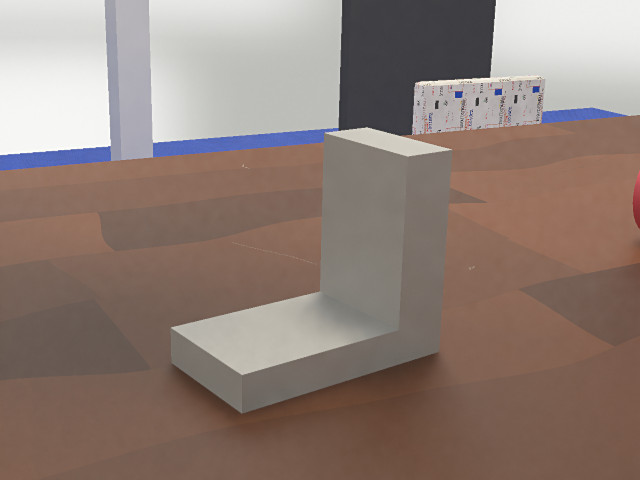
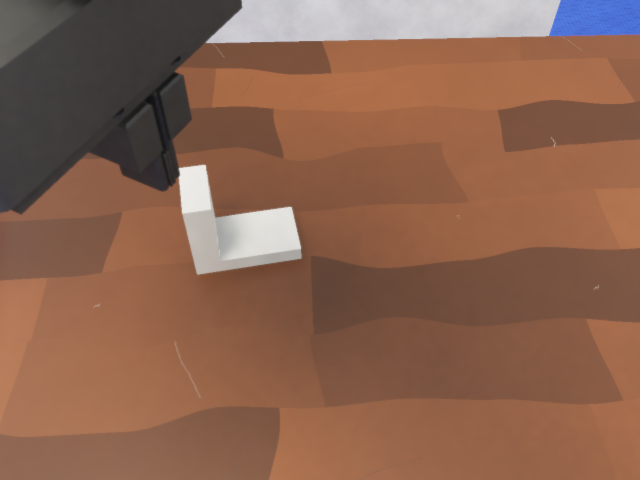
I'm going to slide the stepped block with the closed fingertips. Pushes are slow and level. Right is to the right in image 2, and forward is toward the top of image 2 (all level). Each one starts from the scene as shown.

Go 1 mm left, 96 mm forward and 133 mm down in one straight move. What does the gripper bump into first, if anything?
The stepped block

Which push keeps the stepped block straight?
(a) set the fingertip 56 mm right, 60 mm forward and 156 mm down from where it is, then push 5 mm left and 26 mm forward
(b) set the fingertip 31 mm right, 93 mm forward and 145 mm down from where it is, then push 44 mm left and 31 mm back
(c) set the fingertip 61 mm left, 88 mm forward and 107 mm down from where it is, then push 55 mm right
(c)

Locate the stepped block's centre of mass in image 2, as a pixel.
(222, 227)
